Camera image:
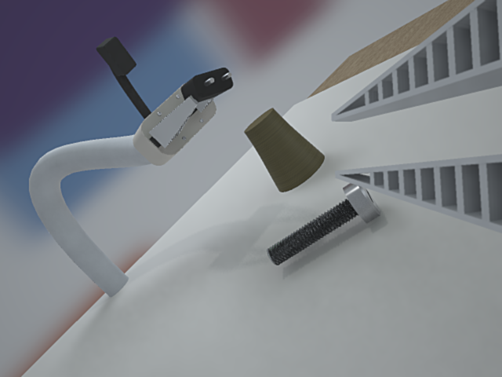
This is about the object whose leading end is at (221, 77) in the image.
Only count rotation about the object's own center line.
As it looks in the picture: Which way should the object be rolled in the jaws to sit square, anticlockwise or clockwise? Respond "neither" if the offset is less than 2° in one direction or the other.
Anticlockwise
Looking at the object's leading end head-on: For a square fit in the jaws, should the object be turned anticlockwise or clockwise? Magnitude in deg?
Anticlockwise, 22°
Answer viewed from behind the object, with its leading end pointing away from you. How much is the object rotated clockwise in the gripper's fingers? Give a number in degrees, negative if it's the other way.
-22
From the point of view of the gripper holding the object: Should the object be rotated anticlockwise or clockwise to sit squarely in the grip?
Clockwise
